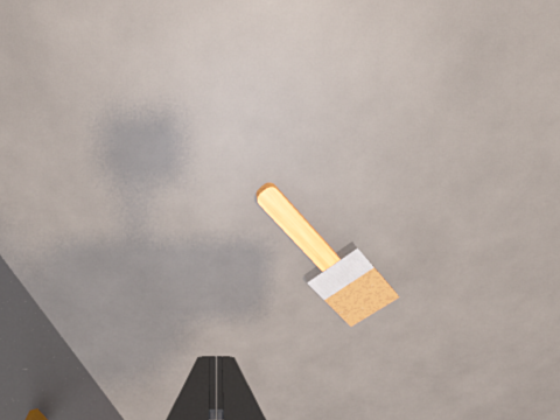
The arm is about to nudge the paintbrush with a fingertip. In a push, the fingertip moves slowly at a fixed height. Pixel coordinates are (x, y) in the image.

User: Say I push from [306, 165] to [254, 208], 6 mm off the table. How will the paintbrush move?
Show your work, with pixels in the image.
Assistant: In the image, it goes mostly left.
The center of mass is at [333, 266].
The push's line passes above the center of mass.
Pushing left, above the center of mass, turns it counterclockwise.
Answer: It slides, and turns counterclockwise by about 15° (seen from above).
